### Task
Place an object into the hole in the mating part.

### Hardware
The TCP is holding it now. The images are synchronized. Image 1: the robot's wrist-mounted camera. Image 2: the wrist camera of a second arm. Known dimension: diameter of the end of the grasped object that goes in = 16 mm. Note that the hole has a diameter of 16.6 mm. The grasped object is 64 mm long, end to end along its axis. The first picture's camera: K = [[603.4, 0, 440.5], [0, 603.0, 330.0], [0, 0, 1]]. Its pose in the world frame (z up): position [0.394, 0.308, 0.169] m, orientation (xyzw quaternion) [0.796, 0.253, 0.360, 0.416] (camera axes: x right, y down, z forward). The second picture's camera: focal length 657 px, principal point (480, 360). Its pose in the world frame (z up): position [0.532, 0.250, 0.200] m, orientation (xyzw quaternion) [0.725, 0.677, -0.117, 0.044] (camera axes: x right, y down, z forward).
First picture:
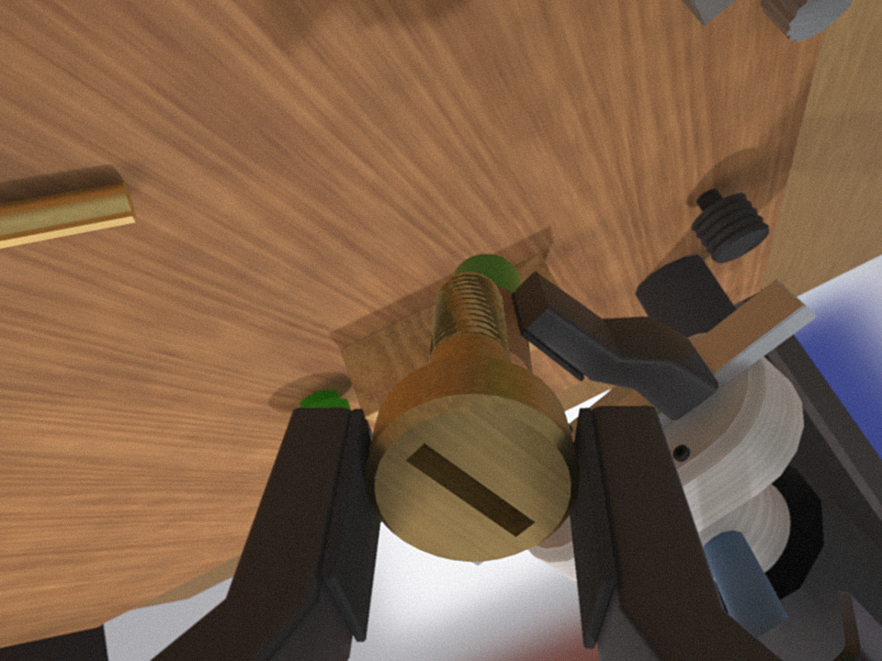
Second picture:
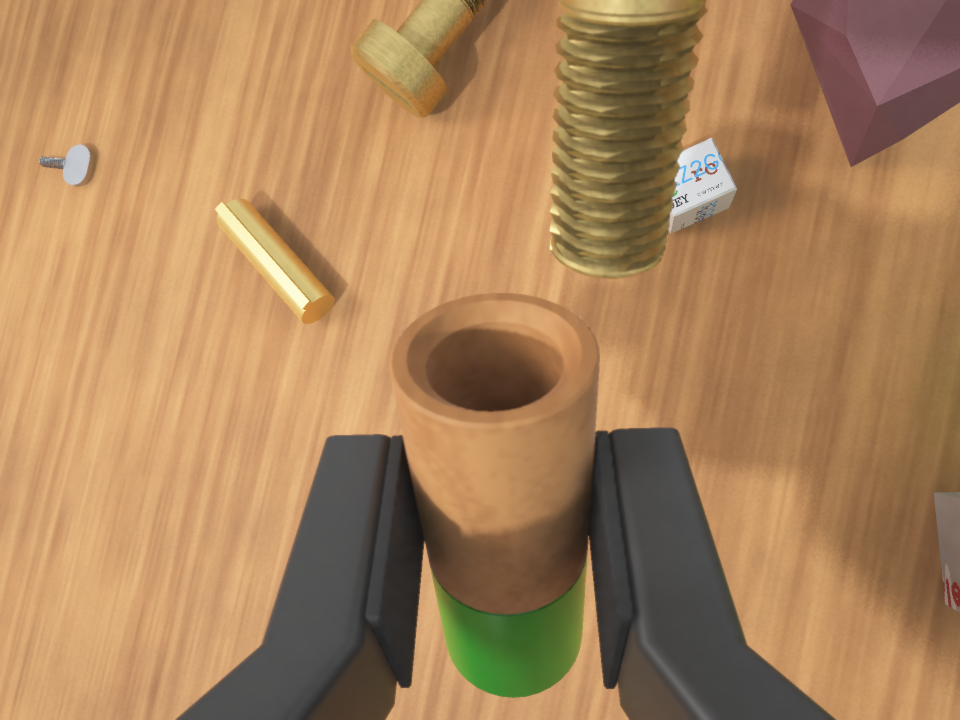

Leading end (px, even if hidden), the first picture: (468, 302)
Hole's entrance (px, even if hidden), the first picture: (484, 386)
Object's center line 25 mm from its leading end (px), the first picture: (469, 354)
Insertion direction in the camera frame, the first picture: [0.07, -0.45, 0.89]
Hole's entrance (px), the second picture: (493, 350)
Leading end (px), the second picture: (606, 248)
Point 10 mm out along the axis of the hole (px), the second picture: (488, 278)
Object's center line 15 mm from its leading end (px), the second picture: (616, 143)
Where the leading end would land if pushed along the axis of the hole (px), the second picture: (605, 258)
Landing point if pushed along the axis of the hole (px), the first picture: (468, 299)
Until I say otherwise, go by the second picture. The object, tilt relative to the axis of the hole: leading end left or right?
Left
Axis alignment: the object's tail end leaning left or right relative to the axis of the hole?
Right
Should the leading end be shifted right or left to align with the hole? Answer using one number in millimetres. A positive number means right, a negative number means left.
-14
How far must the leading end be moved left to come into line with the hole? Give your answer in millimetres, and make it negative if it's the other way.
14
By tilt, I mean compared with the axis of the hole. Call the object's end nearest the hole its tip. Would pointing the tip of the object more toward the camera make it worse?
No
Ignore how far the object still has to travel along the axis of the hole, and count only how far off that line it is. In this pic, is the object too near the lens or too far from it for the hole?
Too far
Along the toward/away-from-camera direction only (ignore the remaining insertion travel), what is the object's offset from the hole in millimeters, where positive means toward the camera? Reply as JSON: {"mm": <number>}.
{"mm": -20}
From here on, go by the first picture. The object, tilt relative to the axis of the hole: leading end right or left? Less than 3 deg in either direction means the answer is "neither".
neither
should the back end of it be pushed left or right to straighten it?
left
